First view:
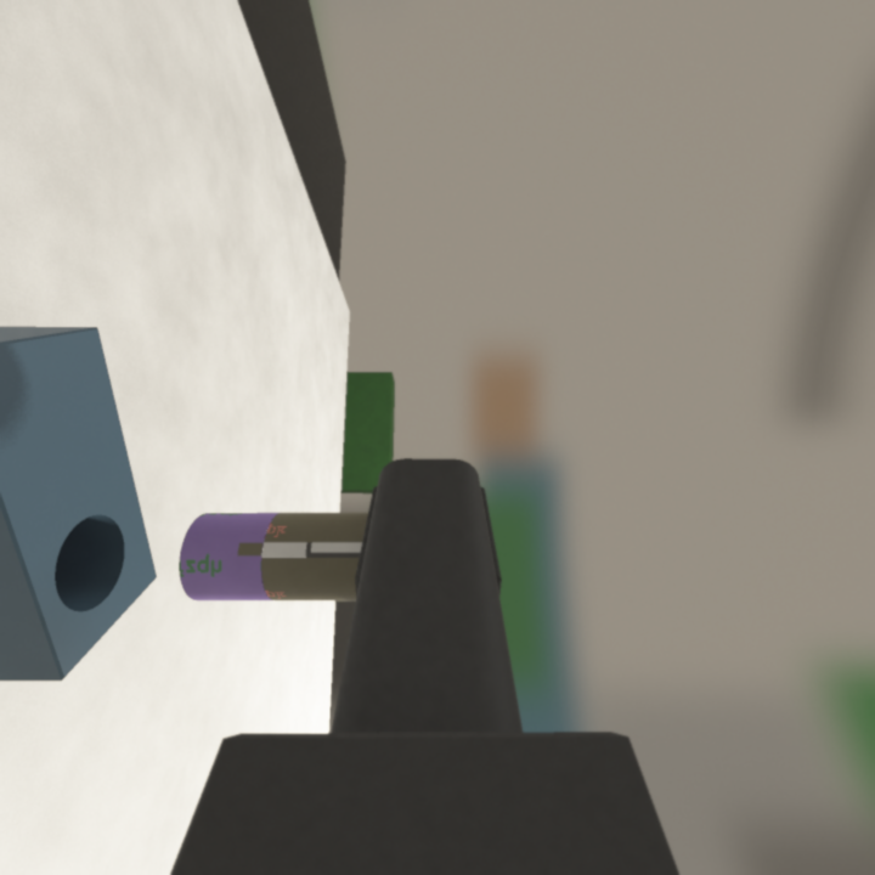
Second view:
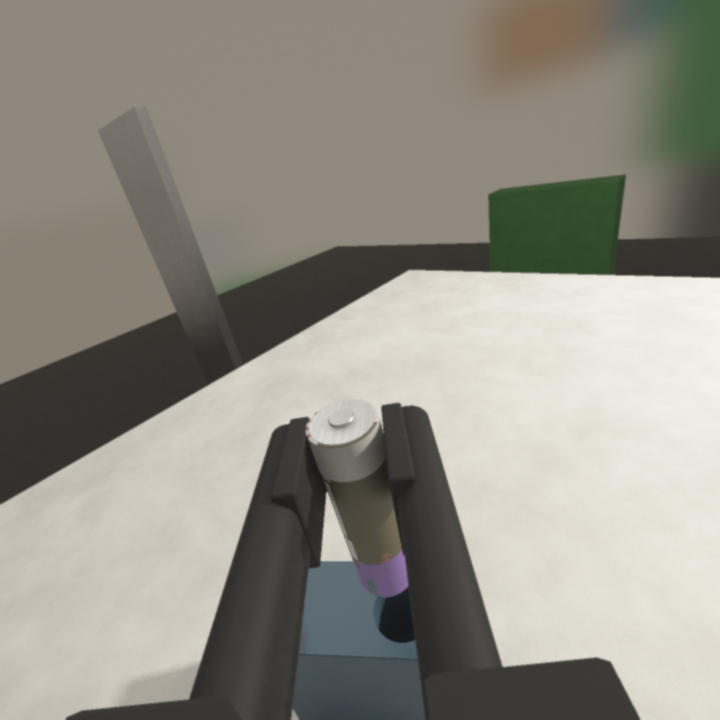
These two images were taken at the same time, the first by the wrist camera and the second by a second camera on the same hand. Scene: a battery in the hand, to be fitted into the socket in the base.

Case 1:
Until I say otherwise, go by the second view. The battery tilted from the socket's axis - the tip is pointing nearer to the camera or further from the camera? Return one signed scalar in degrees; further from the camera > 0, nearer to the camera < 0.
1.3
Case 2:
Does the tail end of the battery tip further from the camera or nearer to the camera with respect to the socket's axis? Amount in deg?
1.3° nearer
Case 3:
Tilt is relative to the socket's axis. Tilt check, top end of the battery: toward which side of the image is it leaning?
Left
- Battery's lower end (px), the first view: (202,555)
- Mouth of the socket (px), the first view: (93,561)
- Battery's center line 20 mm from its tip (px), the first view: (282,555)
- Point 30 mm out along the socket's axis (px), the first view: (214,562)
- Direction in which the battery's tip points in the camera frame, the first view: [-1.00, 0.01, 0.03]
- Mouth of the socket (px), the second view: (401,610)
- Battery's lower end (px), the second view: (386,568)
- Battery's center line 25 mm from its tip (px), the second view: (373,524)
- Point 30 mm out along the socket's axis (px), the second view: (390,563)
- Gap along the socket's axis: 27.6 mm
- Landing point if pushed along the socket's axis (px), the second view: (396,610)
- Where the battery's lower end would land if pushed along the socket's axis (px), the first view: (90,555)
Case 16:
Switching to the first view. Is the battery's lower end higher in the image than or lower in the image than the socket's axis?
Higher
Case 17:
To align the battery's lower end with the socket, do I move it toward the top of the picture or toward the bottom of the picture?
Down
